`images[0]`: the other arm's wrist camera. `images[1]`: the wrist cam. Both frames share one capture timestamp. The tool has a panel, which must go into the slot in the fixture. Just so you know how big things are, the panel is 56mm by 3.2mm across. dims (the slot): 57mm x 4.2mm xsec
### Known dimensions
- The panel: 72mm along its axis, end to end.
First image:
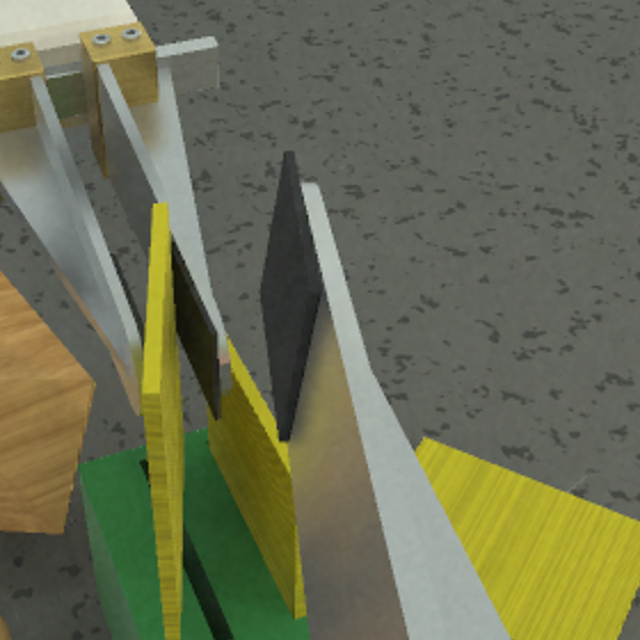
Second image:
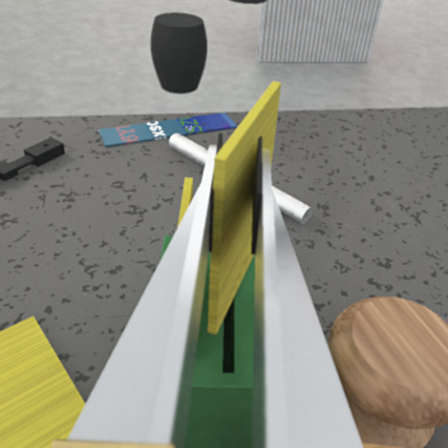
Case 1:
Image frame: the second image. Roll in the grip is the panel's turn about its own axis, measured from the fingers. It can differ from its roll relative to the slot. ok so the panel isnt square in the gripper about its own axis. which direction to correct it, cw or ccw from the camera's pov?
ccw
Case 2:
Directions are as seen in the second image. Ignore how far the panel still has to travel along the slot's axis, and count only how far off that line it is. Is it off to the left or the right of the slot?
right
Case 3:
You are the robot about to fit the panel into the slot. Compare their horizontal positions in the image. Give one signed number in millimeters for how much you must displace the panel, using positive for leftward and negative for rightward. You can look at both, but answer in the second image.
+3 mm
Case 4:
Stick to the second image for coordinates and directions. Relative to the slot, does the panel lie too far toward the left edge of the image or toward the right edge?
It lies too far toward the right edge.
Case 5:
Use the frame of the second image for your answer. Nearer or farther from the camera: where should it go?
nearer
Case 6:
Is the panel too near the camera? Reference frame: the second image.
No
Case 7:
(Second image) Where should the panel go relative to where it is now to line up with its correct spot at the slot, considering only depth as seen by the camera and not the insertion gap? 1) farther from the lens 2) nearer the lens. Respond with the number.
2
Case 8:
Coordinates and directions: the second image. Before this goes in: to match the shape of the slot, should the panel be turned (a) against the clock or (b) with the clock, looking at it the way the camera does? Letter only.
a
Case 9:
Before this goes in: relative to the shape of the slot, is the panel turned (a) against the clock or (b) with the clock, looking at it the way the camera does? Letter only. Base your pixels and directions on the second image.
b
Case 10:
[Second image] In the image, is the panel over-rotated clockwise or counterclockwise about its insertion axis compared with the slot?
clockwise
